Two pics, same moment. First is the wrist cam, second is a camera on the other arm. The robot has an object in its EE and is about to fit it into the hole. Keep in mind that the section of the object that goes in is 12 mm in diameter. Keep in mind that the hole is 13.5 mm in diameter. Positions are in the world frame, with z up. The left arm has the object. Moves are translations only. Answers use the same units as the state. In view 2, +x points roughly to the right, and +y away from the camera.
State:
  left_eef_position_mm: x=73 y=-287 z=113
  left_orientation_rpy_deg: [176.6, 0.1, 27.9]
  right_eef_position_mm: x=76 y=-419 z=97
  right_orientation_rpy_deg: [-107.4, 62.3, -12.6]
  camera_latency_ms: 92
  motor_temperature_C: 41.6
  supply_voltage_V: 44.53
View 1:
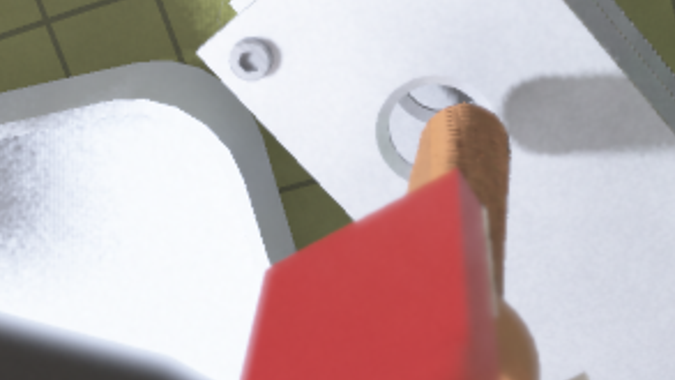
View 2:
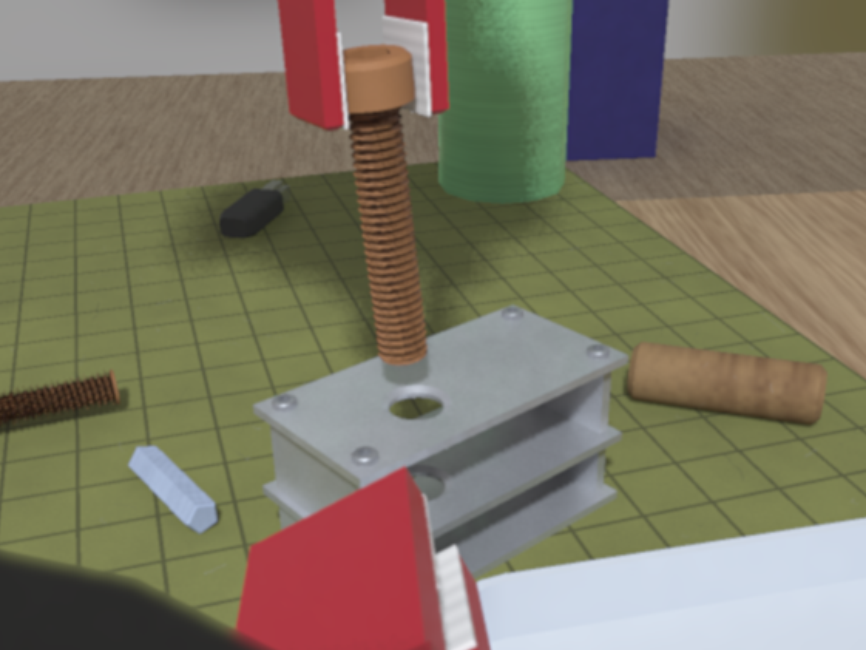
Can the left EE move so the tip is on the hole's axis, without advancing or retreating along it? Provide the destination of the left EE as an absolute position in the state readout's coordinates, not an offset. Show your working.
Now at x=73 y=-287 z=113
Move by x=3 y=-4 z=0
x: 73 + 3 = 76
y: -287 - 4 = -291
z: 113 + 0 = 113
Final answer: x=76 y=-291 z=113
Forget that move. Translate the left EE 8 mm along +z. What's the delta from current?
x=0 y=0 z=8
